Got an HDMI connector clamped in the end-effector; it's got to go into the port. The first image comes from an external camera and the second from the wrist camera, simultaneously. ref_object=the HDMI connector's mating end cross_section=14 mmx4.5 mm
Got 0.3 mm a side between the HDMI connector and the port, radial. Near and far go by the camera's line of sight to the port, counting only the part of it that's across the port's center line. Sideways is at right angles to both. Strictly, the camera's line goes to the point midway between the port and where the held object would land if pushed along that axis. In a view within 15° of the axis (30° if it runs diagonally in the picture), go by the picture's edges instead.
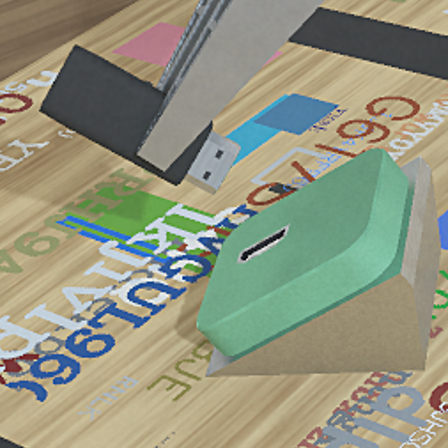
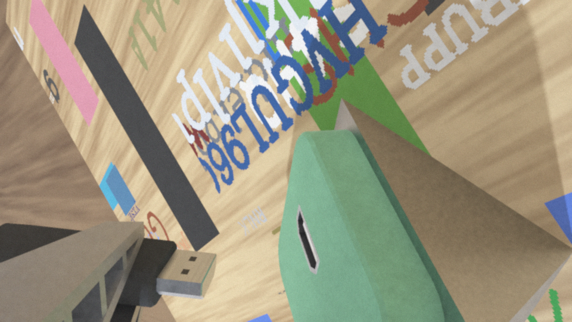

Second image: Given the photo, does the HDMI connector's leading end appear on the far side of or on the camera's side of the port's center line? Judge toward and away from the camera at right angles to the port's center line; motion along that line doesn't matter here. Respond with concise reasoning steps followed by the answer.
The second image: tip at (209, 277), port at (306, 241)
The first image: tip at (227, 171), port at (262, 246)
Let g be the gap along the axis, d the offset away from the second image's camera, and s the offset downward in the second image
s ≈ 5.3 mm
In the second image it looks 20.2 mm out along the axis: 0.96 g + 0.29 d - 0.01 s = 20.2
In the first image it looks 6.0 mm across the axis (right is positive): -0.94 d + 0.35 s = 6.0
Solving: g = 22.4 mm, d = -4.4 mm
So: Camera's side
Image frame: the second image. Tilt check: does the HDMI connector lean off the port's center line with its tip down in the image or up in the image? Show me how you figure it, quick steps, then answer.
Tip at (209, 277)
30 mm back along its center line: (64, 260)
If it were straight, that would be at (49, 296)
The difference has a component of 33.7 px up in the image
At about 5.18 px/mm, that's 33.7 / 5.18 = 6.5 mm
Its tail end leans asin(6.5 / 30) = 13° that way, so its tip points down in the image
So: Down
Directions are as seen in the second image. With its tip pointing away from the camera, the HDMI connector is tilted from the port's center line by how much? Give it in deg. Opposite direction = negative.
-16
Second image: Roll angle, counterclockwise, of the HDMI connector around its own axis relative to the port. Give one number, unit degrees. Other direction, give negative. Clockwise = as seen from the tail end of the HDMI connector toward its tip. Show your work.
Across its tip, its midline runs from (208, 288) to (210, 267)
Matched to the port, that would run from (210, 284) to (209, 270)
So it's rolled about 26° counterclockwise
So: 26
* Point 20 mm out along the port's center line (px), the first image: (212, 190)
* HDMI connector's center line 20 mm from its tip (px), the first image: (155, 131)
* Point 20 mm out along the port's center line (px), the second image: (216, 250)
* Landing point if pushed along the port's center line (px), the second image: (315, 265)
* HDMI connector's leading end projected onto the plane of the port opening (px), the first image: (283, 234)
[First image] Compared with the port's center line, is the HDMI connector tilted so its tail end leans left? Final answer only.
Yes
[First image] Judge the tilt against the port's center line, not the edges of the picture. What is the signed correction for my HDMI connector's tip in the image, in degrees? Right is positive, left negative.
-20°
